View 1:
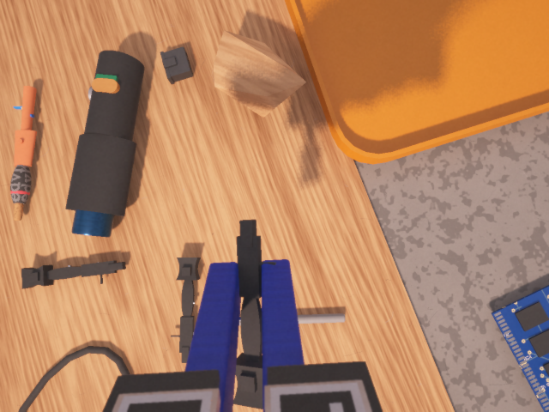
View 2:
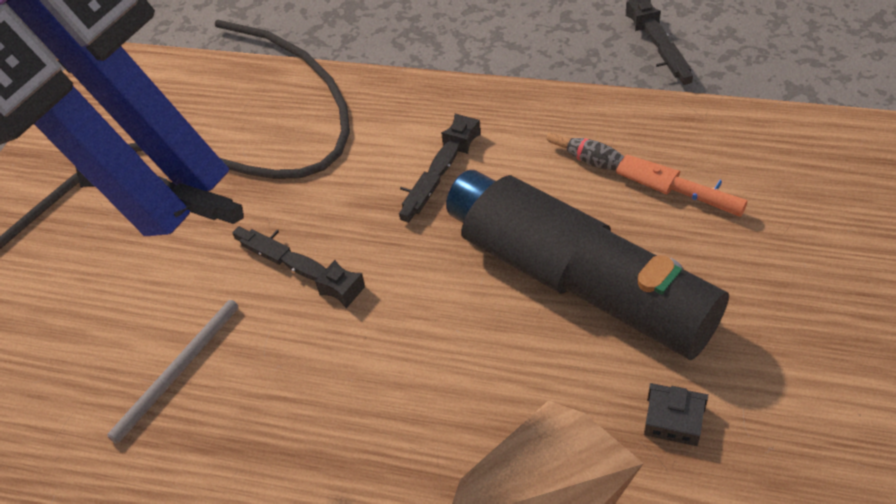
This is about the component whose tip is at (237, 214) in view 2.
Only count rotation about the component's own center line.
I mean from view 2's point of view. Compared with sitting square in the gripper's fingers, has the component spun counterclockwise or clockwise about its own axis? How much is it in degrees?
clockwise, 21°
